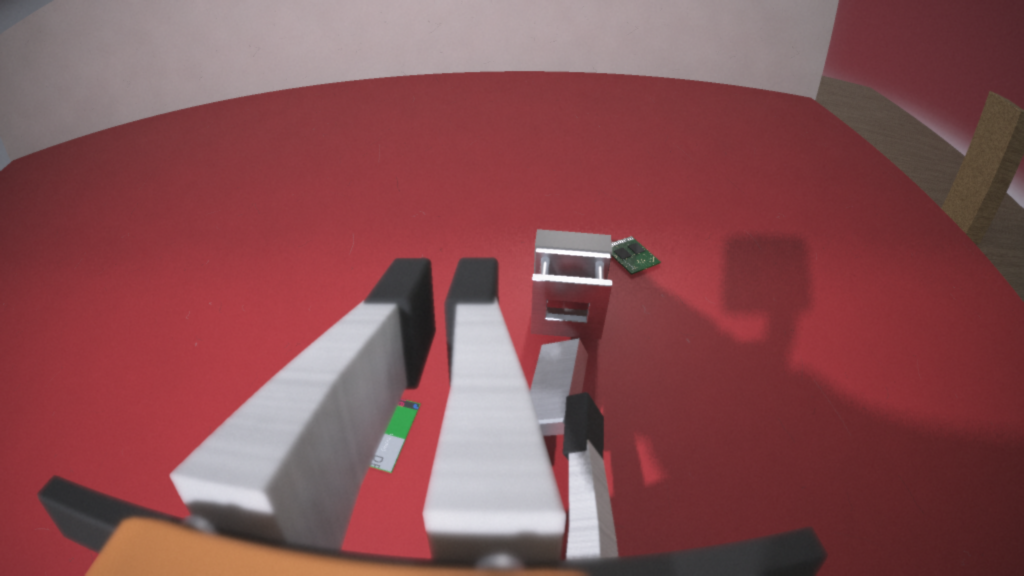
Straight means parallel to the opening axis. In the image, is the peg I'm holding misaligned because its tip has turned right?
Yes
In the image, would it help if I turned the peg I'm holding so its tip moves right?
No
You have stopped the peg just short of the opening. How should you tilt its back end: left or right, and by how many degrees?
Right, 6°
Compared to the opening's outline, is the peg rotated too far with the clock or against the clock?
against
